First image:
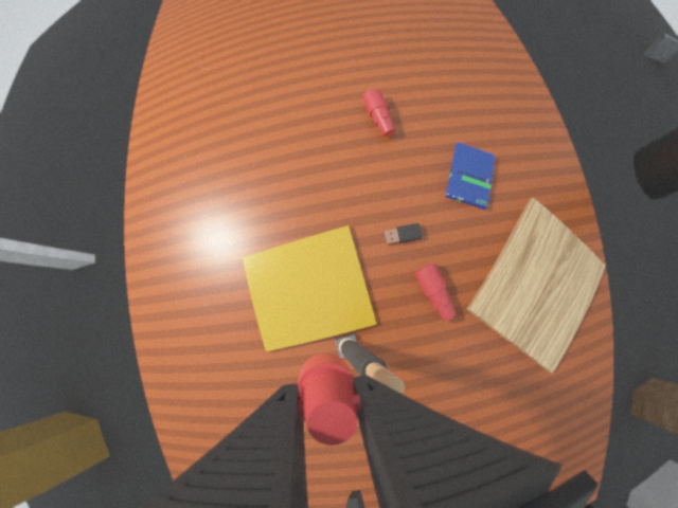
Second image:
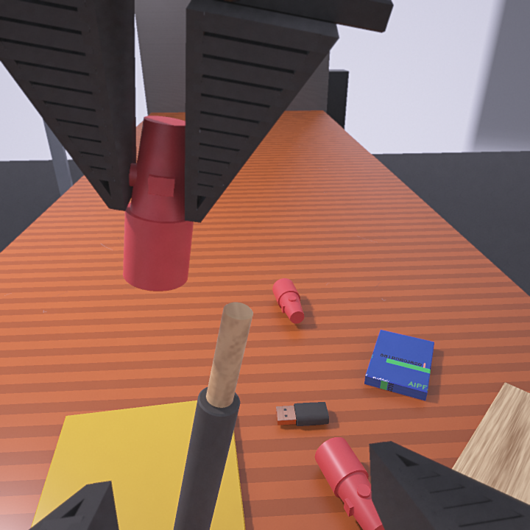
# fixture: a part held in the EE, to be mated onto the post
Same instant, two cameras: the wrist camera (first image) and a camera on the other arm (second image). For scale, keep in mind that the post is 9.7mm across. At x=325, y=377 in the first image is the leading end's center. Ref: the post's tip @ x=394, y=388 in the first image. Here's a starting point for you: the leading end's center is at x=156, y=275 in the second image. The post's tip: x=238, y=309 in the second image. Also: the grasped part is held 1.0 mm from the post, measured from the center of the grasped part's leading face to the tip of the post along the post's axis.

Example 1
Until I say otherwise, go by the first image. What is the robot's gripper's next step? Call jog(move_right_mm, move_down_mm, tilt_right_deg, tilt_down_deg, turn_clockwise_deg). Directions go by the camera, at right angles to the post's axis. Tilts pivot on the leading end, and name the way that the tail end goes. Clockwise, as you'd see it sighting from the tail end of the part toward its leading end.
jog(29.6, 6.6, 2, 0, 0)

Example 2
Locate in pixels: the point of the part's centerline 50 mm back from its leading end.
x=332, y=423

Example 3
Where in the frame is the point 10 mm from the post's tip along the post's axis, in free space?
x=401, y=394

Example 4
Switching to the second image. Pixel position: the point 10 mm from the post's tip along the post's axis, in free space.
x=244, y=282

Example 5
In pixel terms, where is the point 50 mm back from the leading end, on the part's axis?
x=166, y=121

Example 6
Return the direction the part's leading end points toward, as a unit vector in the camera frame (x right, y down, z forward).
[-0.17, 0.89, 0.43]

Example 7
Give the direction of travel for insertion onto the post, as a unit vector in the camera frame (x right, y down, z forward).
[-0.21, 0.88, 0.43]

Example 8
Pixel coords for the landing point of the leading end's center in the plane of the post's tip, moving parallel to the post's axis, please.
x=155, y=278

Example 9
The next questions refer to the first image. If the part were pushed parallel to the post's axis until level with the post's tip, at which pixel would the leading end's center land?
x=325, y=377
